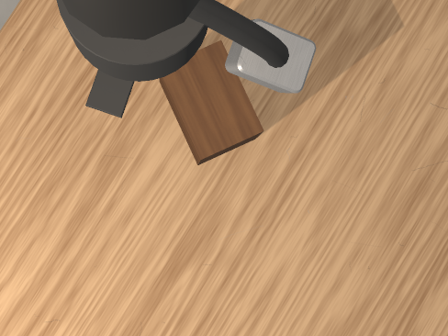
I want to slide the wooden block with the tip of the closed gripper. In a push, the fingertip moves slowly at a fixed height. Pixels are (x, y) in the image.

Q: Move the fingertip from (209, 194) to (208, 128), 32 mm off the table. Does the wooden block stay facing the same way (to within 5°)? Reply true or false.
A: true
